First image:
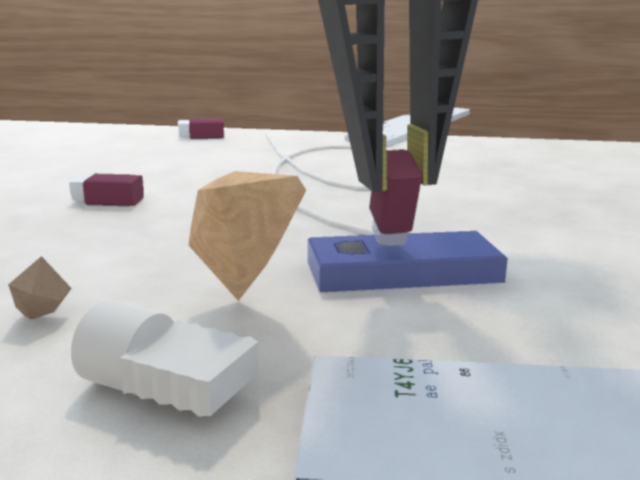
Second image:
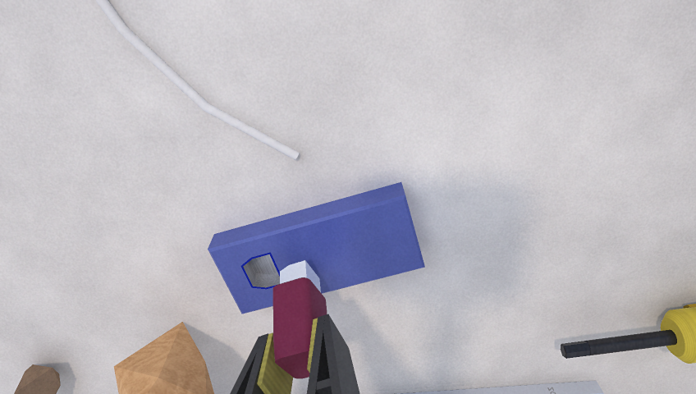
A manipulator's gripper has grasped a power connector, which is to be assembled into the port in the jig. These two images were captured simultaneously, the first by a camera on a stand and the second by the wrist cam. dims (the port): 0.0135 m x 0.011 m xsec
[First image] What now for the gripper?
Tilt the power connector's tail end 4° to the left and 21° away from the viewer, pivoting on its leading end. Twist it 4° clockwise, as seen from its tail end. Move the power connector 14.0 mm to the left and 2.3 mm toward the viewer. Then slide it straight in.
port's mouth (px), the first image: (351, 247)
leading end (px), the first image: (387, 235)
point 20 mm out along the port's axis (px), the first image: (352, 197)
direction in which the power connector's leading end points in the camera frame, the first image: [-0.06, 0.76, 0.65]
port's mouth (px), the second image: (262, 272)
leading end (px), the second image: (298, 273)
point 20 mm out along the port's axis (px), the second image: (253, 309)
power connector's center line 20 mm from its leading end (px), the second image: (301, 325)
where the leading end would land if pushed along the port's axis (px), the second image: (299, 265)
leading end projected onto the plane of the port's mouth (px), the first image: (387, 246)
